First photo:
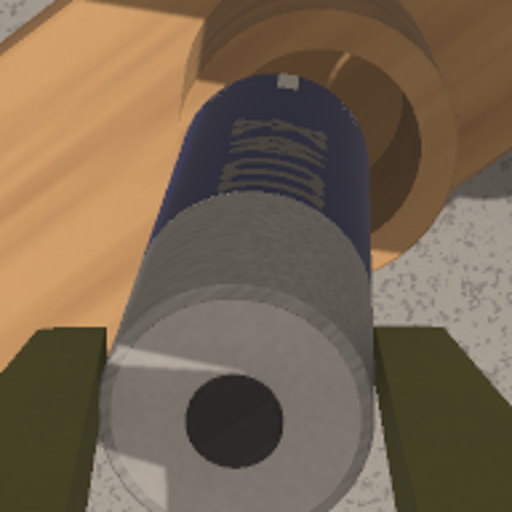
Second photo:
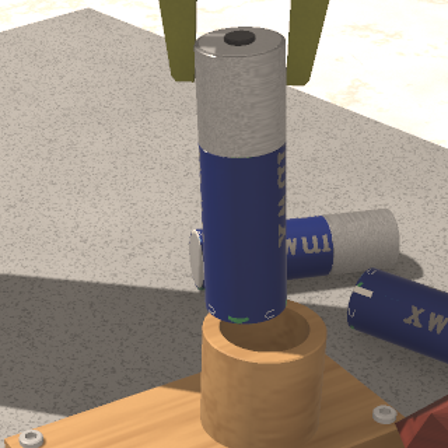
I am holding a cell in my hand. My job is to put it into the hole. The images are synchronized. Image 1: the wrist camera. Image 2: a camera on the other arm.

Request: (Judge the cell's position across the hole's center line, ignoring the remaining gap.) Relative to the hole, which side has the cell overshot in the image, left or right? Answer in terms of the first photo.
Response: Left
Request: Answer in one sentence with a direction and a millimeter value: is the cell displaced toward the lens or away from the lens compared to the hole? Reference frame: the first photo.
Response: It is displaced 0.8 mm toward the lens.
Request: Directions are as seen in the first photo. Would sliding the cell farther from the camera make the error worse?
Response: No
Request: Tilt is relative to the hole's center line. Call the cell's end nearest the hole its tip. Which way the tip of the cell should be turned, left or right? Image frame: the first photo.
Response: It should be turned to the left.
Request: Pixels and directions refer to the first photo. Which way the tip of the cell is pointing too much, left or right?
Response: It points too much to the right.
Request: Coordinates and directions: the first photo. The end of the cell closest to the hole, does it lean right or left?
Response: It leans right.
